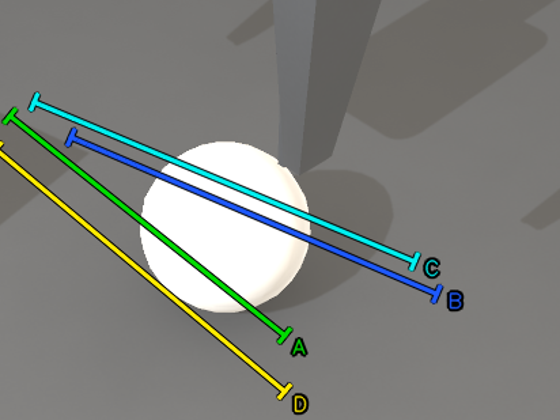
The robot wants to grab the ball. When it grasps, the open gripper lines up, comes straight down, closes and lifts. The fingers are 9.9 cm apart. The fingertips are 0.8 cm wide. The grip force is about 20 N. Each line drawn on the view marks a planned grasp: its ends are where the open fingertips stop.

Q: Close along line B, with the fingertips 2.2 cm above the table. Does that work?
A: Yes.
